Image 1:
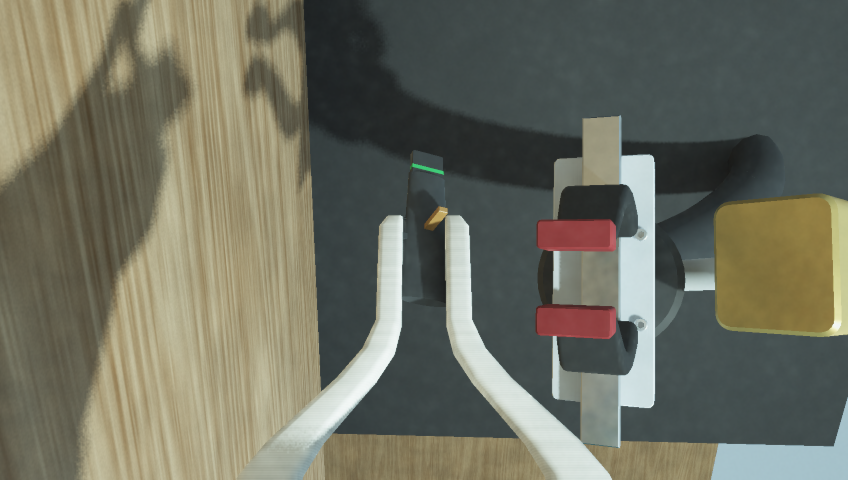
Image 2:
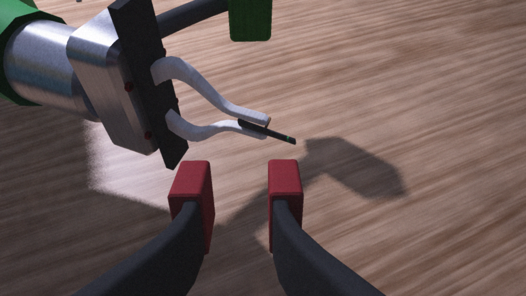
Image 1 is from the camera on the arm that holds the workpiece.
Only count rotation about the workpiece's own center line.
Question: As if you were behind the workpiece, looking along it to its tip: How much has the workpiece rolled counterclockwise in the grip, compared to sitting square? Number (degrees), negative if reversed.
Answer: -22
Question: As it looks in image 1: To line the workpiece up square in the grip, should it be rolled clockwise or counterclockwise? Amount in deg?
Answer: Counterclockwise, 22°
